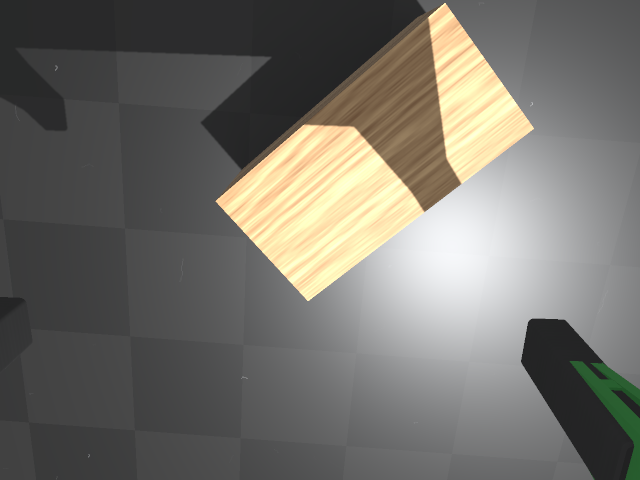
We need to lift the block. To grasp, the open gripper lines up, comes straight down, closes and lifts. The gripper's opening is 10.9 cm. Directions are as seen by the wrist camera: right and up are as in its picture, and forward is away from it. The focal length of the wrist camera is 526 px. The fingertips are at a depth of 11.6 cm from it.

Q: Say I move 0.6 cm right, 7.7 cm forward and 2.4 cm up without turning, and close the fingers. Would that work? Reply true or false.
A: false
